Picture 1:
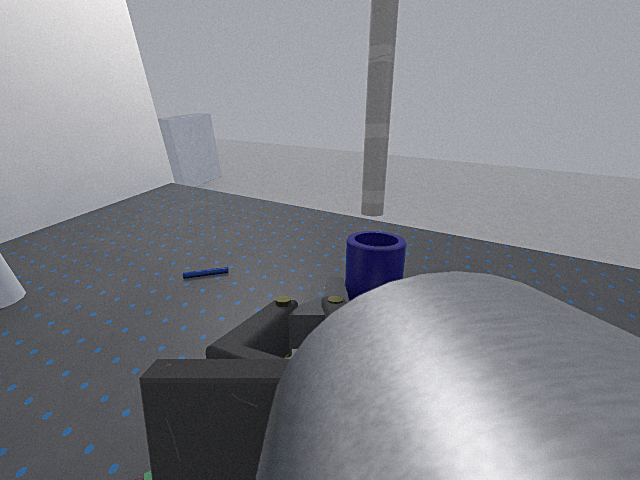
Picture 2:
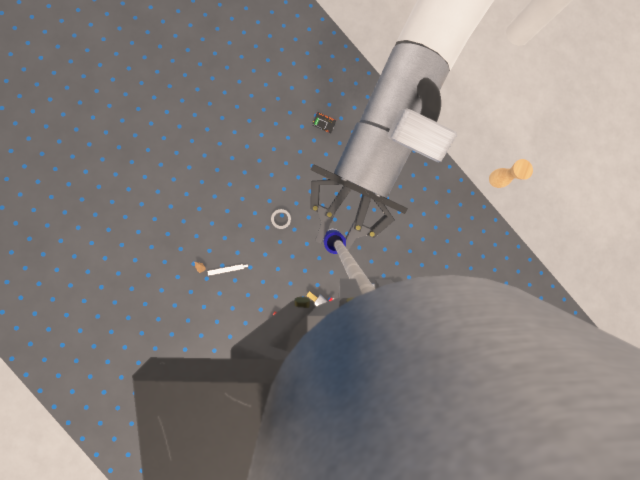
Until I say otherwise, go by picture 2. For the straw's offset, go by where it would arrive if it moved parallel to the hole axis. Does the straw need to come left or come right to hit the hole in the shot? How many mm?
Left, 2.4 mm
